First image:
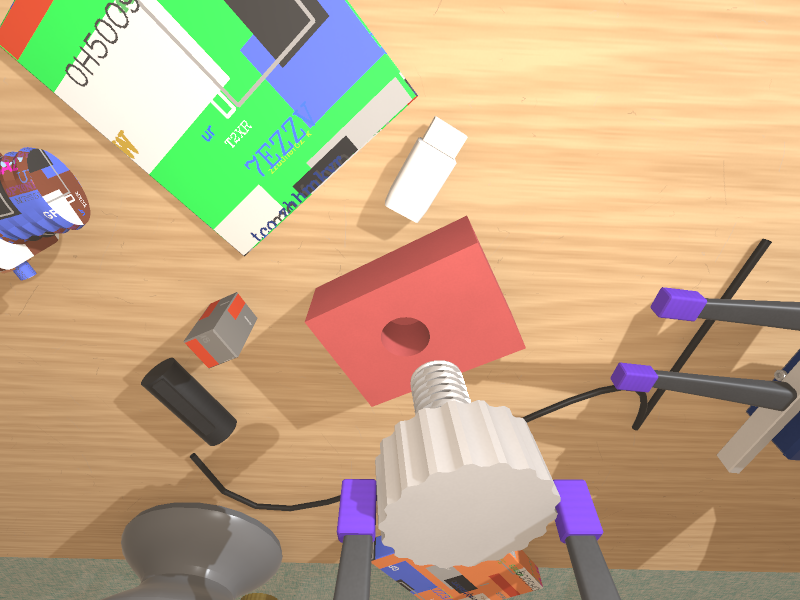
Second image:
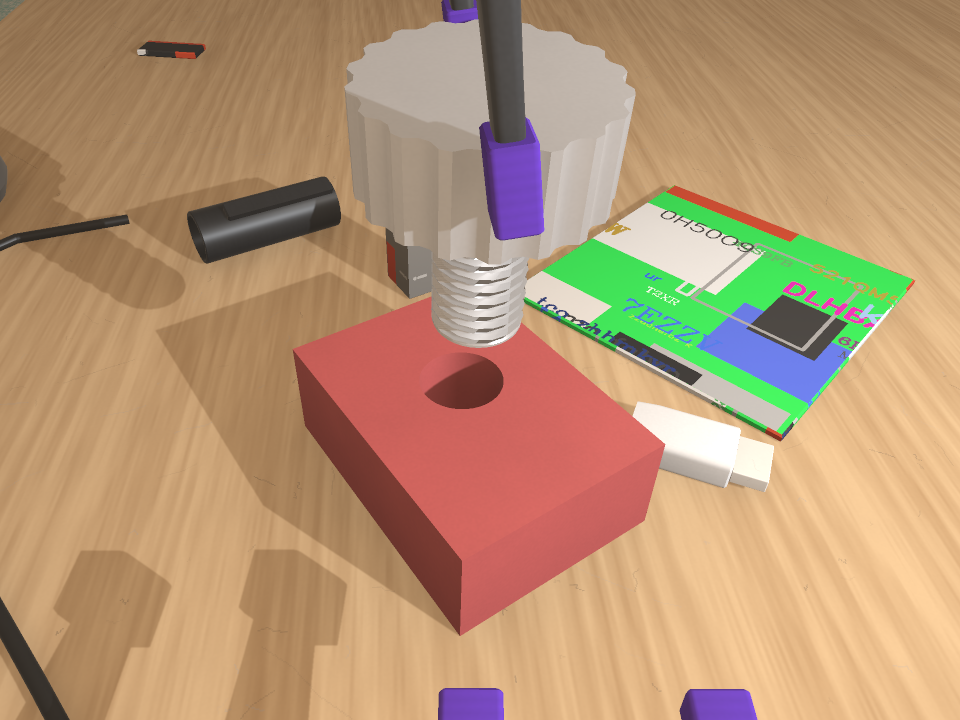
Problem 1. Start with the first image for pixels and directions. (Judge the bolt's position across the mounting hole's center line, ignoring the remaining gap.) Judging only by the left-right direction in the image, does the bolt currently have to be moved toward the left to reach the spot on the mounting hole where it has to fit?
Yes
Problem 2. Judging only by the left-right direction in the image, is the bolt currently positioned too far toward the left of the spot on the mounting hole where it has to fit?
No
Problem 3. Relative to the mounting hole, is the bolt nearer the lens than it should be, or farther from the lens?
Nearer
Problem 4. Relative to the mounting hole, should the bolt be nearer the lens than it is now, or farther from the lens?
Farther
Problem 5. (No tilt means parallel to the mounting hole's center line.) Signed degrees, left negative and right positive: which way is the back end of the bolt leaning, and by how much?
+5°
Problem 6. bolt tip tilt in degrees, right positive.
-5
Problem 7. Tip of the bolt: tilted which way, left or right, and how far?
5° to the left
